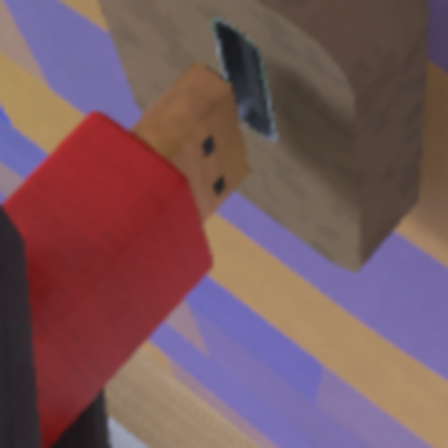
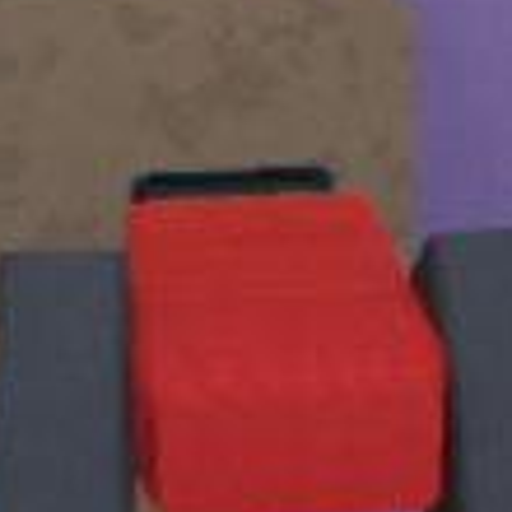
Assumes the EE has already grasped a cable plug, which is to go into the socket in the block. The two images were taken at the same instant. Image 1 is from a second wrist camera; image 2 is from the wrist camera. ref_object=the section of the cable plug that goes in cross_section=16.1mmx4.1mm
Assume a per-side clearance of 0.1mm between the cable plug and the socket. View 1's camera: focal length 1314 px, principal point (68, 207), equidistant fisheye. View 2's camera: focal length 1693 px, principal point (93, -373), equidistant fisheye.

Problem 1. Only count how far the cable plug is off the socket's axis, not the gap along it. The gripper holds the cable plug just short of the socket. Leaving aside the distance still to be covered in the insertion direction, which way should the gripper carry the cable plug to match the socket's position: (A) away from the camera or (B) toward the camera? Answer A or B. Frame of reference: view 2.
B

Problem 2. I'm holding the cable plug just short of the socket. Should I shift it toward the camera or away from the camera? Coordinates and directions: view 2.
I should shift it toward the camera.
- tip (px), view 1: (224, 118)
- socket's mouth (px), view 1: (245, 82)
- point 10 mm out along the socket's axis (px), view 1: (161, 174)
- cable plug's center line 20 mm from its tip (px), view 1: (48, 308)
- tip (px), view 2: (239, 219)
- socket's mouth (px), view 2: (232, 194)
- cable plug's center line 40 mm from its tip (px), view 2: (299, 459)
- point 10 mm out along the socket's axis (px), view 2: (243, 238)
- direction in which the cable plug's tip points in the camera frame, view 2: [0.00, -0.01, 1.00]
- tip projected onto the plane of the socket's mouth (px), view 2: (235, 204)
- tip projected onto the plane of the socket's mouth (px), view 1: (253, 87)
